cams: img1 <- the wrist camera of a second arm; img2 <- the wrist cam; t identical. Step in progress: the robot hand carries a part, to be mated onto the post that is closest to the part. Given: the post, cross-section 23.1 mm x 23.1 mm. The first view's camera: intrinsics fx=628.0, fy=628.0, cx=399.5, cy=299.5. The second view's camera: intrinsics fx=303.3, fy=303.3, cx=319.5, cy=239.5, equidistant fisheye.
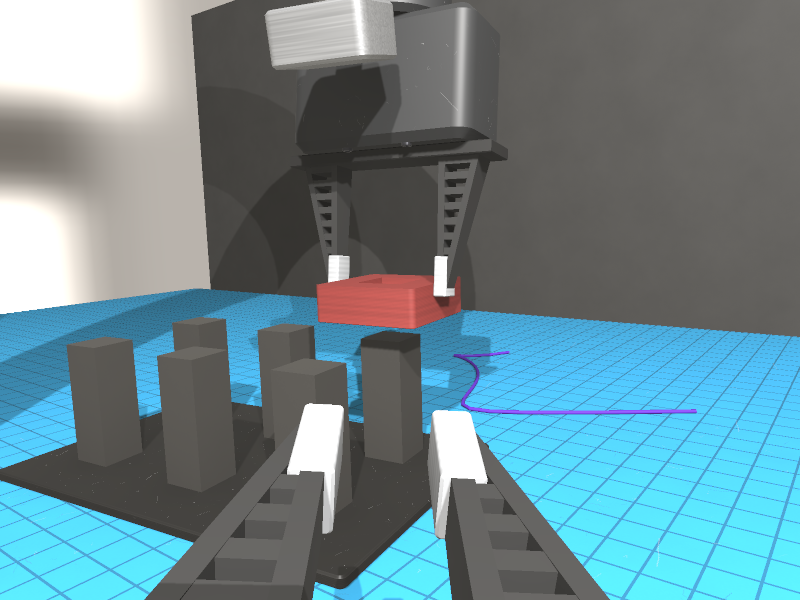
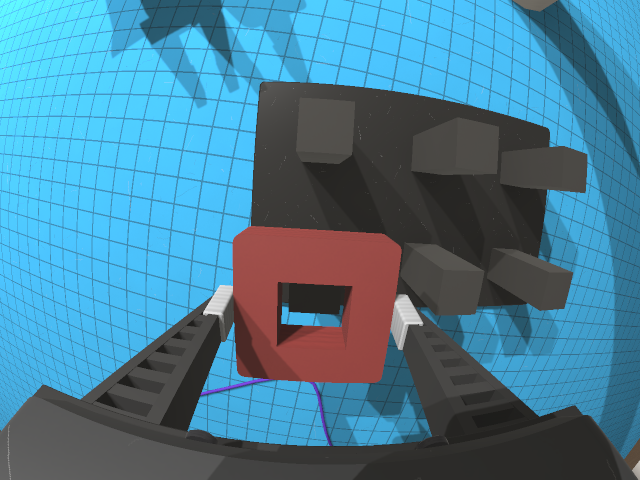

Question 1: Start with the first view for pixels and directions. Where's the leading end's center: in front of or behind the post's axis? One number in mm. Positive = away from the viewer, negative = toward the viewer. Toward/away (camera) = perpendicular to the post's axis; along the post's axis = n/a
-0.6
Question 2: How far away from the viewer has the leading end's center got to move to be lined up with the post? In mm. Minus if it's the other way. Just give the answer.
0.6
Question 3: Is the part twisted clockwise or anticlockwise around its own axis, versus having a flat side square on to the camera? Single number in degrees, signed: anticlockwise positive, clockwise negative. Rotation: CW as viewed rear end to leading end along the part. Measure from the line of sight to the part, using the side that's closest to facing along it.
-30
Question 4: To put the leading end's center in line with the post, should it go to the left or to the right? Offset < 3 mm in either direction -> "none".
none
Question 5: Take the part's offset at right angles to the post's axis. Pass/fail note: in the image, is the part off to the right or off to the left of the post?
Off to the right
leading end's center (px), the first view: x=391, y=316
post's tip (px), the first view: x=390, y=336
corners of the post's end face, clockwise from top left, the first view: x=360, y=338, x=383, y=330, x=420, y=333, x=399, y=342
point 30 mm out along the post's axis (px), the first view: x=388, y=279
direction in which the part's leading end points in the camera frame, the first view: [0.03, 0.99, 0.14]
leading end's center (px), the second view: x=313, y=298
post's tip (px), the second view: x=315, y=289
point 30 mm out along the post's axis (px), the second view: x=316, y=319
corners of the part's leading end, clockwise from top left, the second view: x=245, y=225, x=388, y=234, x=372, y=357, x=246, y=351
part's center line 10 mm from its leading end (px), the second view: x=313, y=308
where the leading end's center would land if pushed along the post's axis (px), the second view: x=313, y=289
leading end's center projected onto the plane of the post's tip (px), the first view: x=392, y=336
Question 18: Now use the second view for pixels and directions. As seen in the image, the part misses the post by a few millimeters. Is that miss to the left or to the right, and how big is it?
To the left, 1.0 mm
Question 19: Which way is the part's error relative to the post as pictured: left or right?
Left
